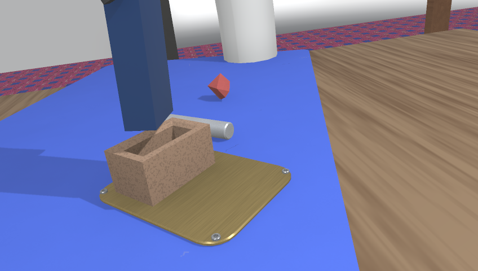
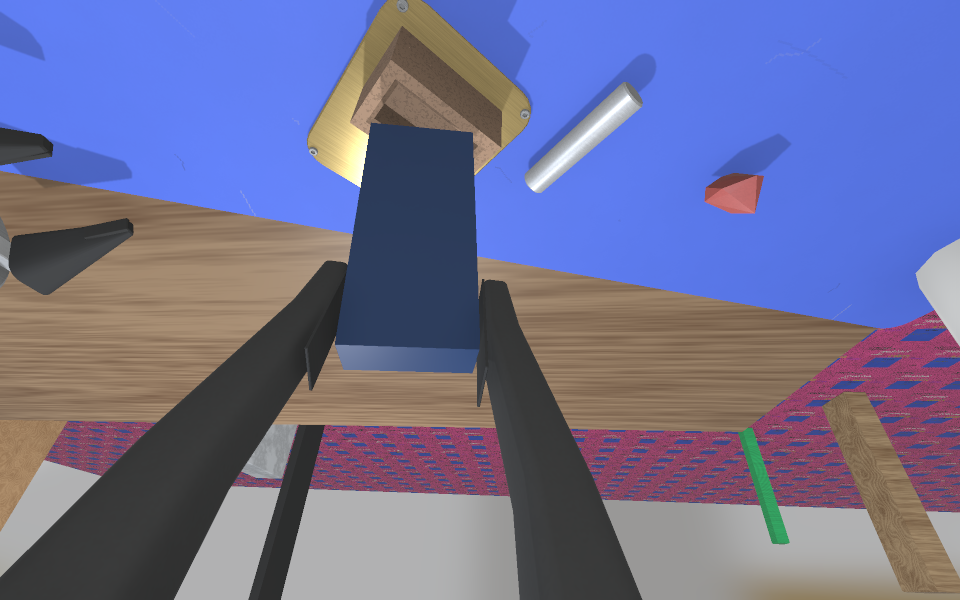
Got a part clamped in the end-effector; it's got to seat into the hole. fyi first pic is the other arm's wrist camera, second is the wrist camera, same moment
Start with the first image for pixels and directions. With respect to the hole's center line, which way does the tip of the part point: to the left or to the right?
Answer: Left
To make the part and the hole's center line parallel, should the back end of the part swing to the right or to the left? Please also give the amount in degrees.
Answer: Left, 4°
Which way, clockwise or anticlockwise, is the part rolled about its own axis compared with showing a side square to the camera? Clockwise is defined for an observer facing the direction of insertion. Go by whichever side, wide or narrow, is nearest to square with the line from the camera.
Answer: Clockwise
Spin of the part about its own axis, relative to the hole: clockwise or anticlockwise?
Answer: Anticlockwise
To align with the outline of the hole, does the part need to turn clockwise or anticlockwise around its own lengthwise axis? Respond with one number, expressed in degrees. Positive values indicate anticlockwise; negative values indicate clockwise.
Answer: -33
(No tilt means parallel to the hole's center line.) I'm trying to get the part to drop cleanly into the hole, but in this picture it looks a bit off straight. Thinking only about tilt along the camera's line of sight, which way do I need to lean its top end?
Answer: Toward the camera
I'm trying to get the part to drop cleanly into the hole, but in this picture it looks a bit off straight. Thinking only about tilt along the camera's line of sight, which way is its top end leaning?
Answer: Away from the camera
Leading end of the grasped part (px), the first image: [151, 120]
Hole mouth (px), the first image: [159, 136]
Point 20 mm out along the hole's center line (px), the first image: [151, 102]
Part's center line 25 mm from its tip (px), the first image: [144, 73]
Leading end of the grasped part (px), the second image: [422, 146]
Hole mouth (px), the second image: [426, 135]
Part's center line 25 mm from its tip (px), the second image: [419, 195]
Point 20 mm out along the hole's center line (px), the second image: [420, 168]
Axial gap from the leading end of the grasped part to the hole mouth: 10.3 mm
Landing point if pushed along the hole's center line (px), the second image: [425, 129]
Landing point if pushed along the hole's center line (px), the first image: [154, 137]
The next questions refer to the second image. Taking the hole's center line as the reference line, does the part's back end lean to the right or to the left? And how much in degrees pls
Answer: Right, 5°
